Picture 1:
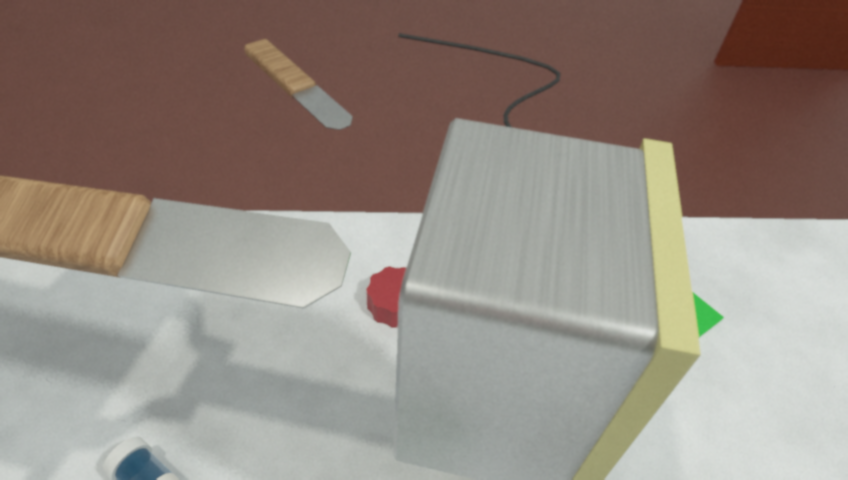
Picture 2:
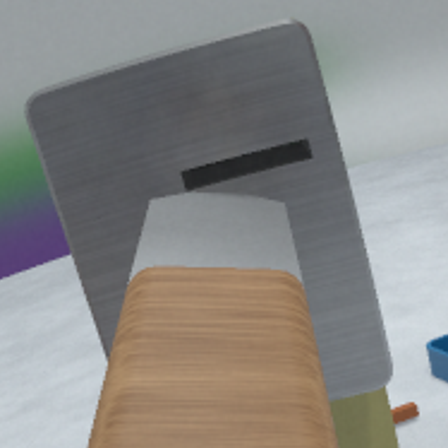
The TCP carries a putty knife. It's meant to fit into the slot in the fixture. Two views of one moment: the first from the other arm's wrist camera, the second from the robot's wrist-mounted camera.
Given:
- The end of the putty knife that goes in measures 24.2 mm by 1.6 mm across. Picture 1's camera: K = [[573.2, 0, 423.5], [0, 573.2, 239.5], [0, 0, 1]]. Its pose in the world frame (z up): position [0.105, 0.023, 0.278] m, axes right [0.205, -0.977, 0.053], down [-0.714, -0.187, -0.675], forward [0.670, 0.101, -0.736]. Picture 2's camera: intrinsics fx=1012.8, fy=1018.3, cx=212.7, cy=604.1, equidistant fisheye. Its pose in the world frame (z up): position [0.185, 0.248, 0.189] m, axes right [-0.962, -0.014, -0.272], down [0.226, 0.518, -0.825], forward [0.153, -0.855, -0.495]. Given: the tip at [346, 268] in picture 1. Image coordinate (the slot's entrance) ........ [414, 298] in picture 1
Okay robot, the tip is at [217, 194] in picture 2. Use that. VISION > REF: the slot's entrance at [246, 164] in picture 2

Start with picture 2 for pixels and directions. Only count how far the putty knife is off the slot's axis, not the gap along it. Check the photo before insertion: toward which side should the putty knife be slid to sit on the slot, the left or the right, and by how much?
The right, 6 mm

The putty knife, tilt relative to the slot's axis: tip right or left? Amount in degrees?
Left, 0.3°

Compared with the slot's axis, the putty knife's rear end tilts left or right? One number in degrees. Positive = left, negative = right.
-0.3

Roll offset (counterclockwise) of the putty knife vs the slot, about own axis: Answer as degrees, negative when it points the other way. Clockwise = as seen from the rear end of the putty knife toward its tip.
-17.2

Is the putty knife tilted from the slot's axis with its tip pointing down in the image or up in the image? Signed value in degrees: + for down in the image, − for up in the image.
-5.7

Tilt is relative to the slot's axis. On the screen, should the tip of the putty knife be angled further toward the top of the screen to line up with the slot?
No

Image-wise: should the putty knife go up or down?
Up

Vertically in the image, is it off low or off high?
Low
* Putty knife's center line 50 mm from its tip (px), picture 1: [173, 242]
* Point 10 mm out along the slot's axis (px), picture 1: [374, 290]
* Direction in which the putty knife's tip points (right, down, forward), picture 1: [0.97, 0.14, -0.19]
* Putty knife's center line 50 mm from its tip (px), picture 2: [216, 277]
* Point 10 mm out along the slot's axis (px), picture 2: [247, 170]
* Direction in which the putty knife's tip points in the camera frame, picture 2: [0.01, -0.60, 0.80]
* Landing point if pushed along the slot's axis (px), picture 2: [218, 181]
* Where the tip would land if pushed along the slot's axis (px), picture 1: [419, 283]

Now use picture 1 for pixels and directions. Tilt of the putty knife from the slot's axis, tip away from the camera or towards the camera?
Towards

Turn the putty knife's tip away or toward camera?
away
